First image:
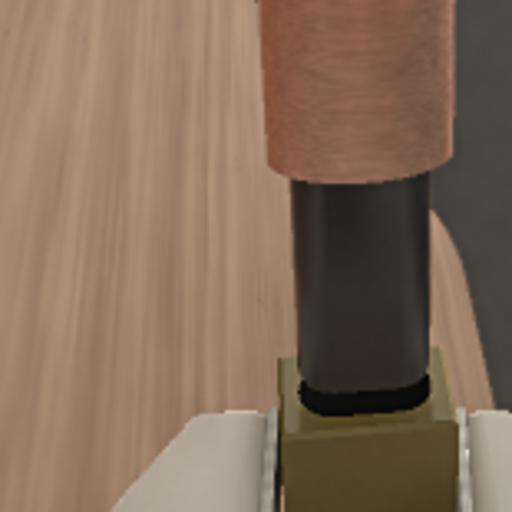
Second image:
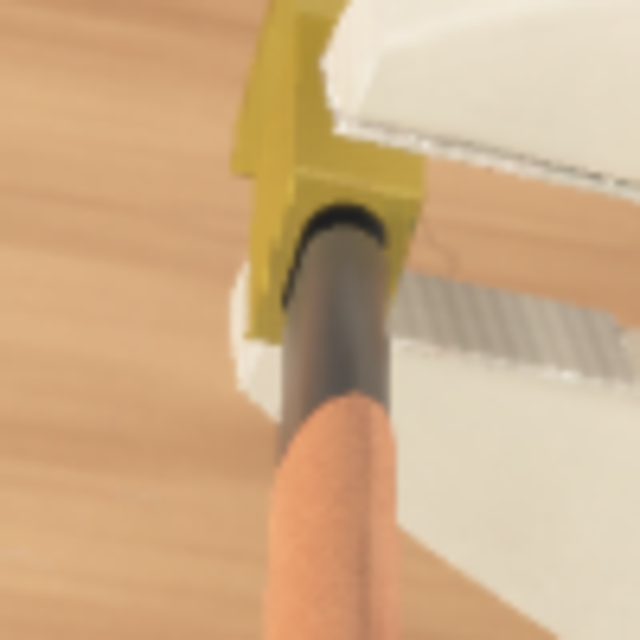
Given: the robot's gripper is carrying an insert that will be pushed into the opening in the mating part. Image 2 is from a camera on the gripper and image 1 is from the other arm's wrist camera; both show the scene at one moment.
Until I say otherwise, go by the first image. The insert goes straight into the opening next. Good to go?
Yes. It's lined up and straight, so push it straight in.
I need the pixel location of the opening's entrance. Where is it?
[365, 387]
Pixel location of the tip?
[363, 366]
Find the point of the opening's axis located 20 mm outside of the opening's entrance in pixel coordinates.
[361, 185]
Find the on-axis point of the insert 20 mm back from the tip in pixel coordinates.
[360, 160]
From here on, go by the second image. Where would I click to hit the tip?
[334, 292]
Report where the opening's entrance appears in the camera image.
[334, 271]
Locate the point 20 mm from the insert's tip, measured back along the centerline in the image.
[332, 485]
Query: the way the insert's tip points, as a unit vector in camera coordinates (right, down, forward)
[0.03, -0.46, 0.89]
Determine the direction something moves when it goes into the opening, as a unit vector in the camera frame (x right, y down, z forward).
[0.03, -0.47, 0.88]
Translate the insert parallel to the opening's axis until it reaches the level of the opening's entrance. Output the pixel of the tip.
[334, 272]
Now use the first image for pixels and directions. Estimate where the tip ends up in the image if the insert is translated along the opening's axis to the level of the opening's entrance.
[364, 388]
